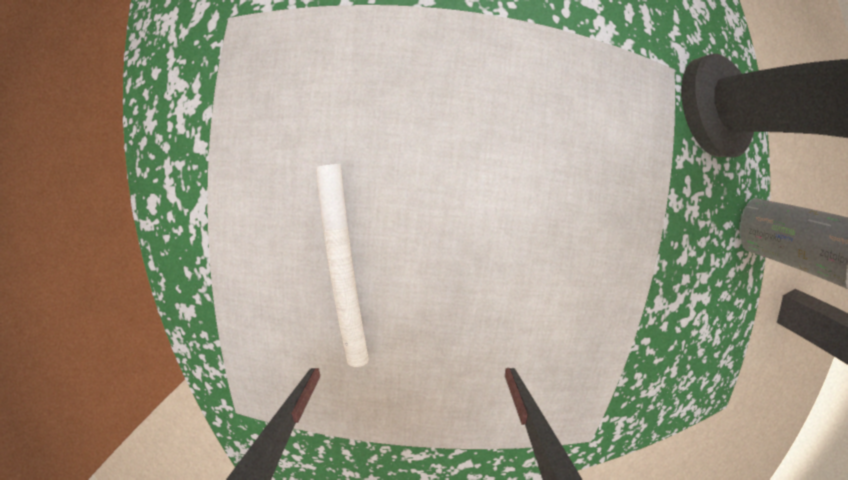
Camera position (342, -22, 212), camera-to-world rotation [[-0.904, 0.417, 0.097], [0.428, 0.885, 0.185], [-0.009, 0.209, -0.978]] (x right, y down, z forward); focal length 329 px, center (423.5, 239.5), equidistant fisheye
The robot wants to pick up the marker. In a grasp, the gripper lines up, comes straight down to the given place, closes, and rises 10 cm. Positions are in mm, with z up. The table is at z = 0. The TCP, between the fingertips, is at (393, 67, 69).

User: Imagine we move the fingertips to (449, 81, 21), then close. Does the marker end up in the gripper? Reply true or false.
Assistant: false
